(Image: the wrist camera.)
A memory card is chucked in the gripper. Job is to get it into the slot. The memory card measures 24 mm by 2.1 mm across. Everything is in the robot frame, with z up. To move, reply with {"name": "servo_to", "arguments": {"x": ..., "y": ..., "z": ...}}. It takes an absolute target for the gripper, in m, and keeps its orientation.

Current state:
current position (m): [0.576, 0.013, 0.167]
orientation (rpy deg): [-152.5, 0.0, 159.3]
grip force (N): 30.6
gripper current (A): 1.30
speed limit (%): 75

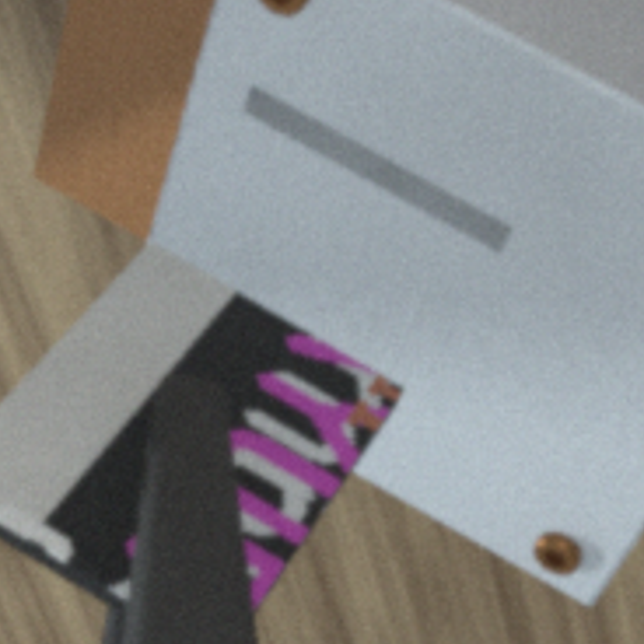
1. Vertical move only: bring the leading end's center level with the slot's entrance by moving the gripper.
{"name": "servo_to", "arguments": {"x": 0.576, "y": 0.013, "z": 0.153}}

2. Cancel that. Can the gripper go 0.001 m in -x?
{"name": "servo_to", "arguments": {"x": 0.575, "y": 0.013, "z": 0.167}}
